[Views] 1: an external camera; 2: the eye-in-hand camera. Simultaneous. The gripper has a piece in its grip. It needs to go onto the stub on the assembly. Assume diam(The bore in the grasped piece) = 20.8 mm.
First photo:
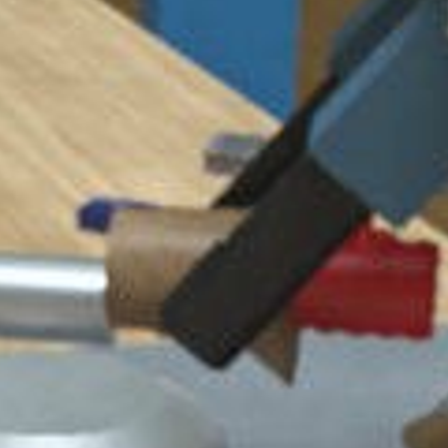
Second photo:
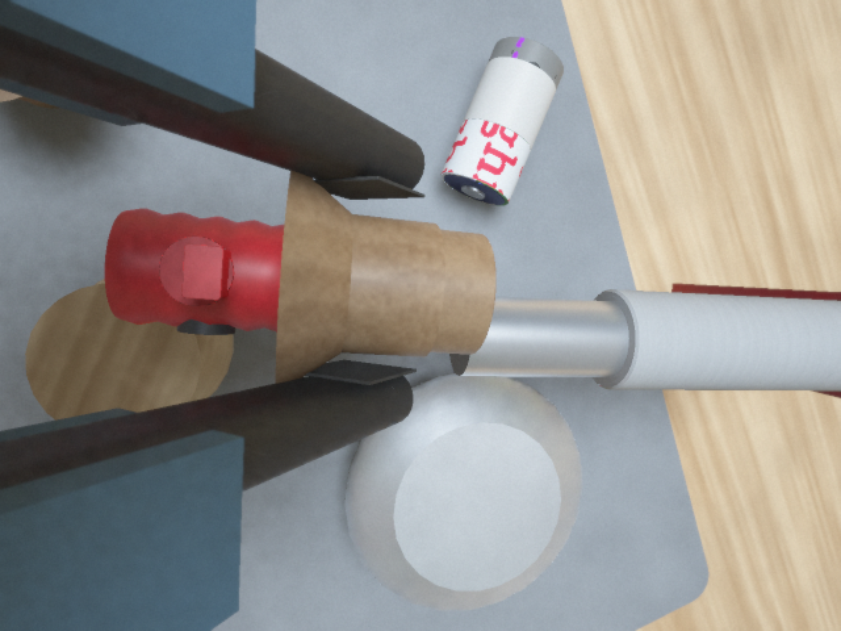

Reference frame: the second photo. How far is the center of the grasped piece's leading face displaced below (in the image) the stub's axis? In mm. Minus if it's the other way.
-9.3
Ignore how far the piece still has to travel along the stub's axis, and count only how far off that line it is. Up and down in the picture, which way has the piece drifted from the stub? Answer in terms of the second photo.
Up
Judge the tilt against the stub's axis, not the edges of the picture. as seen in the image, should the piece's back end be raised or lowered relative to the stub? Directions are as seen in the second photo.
it should be lowered.
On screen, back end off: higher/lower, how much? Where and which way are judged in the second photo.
Higher, 2°
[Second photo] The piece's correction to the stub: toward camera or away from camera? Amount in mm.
Away from camera, 12.4 mm.
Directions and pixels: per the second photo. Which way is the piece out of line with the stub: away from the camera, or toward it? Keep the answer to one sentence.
It is out of line toward the camera.
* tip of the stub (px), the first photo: (116, 303)
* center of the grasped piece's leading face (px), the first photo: (113, 267)
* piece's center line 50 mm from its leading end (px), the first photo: (348, 285)
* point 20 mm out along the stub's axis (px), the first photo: (207, 309)
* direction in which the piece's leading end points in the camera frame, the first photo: [-0.99, -0.08, 0.11]
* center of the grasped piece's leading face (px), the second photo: (474, 294)
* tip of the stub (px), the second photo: (459, 335)
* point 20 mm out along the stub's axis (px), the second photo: (375, 332)
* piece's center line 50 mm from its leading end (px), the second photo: (229, 274)
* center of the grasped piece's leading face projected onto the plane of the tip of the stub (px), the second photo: (477, 294)
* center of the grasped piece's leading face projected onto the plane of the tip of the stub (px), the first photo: (111, 267)
